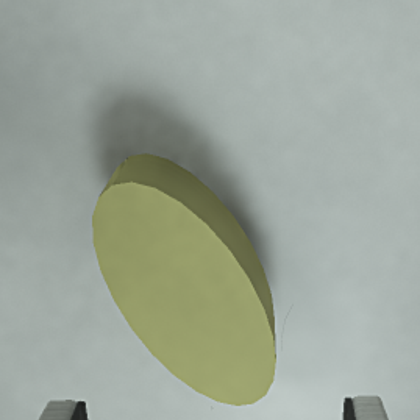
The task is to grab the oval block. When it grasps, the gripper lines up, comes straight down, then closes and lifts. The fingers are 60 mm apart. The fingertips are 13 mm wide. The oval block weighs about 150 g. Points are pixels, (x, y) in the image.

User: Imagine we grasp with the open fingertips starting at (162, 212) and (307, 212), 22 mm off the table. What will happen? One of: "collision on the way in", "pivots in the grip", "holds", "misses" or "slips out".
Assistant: collision on the way in
